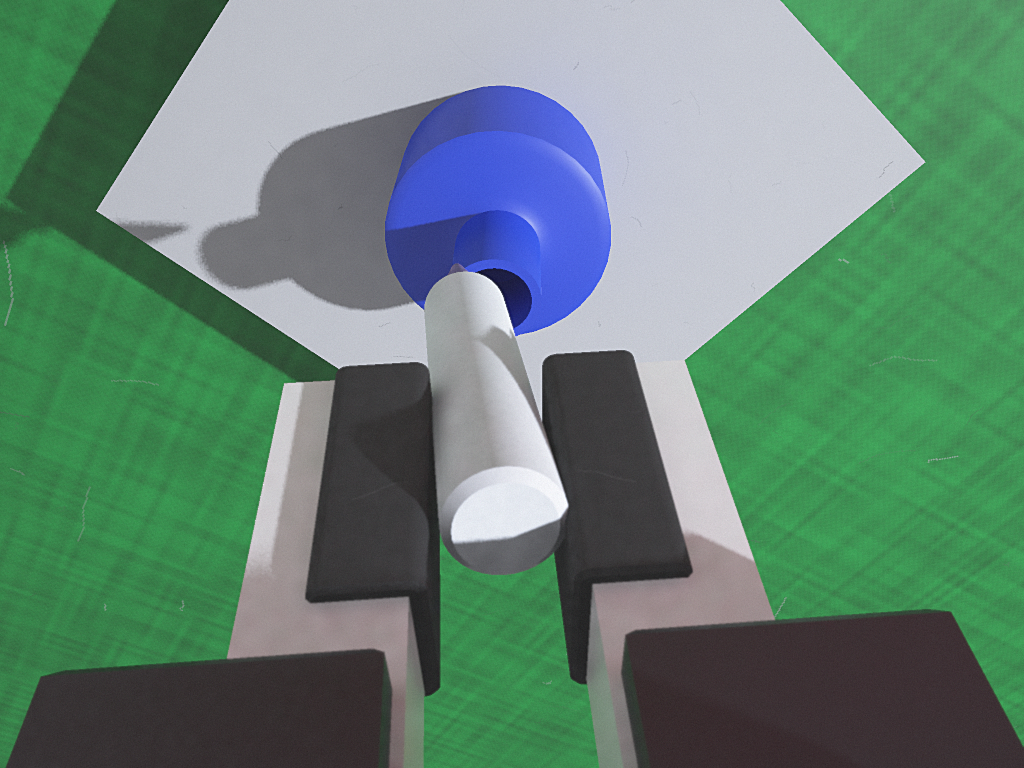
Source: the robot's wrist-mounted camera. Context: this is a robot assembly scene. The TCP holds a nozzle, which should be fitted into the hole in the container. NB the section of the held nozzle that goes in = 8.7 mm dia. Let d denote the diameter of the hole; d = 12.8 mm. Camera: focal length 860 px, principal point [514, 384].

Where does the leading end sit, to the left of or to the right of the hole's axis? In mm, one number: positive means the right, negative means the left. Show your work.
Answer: Leading end at [456, 268], hole at [494, 301]
Gap along the axis ≈ 3.3 mm
Pushed straight in, it lands at [458, 258]
Its miss has a component of 40.1 px to the left
Scale that way ≈ 5.94 px/mm
Offset = 40.1 / 5.94 = 6.8 mm
So: -6.8
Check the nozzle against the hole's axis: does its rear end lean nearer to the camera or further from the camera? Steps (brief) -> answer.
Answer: Leading end at [456, 268]
50 mm back along its center line: [483, 410]
If it were straight, that would be at [428, 477]
The difference has a component of 64.6 px nearer to the camera
At about 6.72 px/mm, that's 64.6 / 6.72 = 9.6 mm
Its rear end leans asin(9.6 / 50) = 11° that way, so its leading end points further from the camera
So: Nearer
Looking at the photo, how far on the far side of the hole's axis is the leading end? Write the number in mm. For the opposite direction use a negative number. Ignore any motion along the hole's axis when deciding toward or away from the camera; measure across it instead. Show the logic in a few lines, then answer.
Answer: Leading end at [456, 268], hole at [494, 301]
Gap along the axis ≈ 3.3 mm
Pushed straight in, it lands at [458, 258]
Its miss has a component of 38.6 px nearer to the camera
Scale that way ≈ 5.19 px/mm
Offset = 38.6 / 5.19 = 7.4 mm
So: -7.4
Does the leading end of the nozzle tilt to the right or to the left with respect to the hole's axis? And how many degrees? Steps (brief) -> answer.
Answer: Leading end at [456, 268]
50 mm back along its center line: [483, 410]
If it were straight, that would be at [428, 477]
The difference has a component of 48.5 px to the right
At about 8.84 px/mm, that's 48.5 / 8.84 = 5.5 mm
Its rear end leans asin(5.5 / 50) = 6° that way, so its leading end points to the left
So: 6° left
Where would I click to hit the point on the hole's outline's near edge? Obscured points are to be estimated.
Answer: [498, 268]
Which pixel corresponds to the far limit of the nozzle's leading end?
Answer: [456, 273]
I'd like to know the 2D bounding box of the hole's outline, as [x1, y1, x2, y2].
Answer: [457, 268, 531, 332]
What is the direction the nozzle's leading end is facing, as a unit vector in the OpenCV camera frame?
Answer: [-0.12, -0.44, 0.89]
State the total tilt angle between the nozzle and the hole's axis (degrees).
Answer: 13
